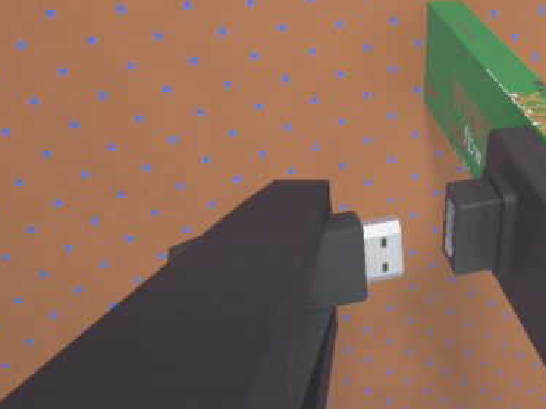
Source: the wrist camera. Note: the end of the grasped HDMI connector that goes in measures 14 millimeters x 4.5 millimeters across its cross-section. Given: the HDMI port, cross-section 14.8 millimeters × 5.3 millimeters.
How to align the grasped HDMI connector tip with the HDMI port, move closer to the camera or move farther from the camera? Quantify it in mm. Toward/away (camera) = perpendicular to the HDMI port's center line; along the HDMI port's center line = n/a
1 mm closer
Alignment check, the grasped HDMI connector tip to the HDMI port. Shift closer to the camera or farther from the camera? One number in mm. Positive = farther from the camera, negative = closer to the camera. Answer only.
-1
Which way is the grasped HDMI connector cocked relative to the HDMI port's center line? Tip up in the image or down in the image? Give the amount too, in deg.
0.9 deg up
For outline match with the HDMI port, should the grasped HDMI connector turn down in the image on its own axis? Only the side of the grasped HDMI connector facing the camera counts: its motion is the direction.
Yes
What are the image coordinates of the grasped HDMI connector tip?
(400,247)
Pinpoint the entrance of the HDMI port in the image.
(450,229)
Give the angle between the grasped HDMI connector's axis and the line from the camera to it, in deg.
78.0
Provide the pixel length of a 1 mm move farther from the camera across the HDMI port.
1.2
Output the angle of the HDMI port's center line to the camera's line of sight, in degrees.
74.0
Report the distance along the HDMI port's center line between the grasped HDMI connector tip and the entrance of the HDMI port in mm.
12 mm
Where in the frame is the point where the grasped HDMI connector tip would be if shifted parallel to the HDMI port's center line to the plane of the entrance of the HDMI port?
(449,238)
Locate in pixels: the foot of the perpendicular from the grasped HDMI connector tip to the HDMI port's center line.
(400,237)
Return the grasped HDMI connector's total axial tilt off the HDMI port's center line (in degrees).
0.9
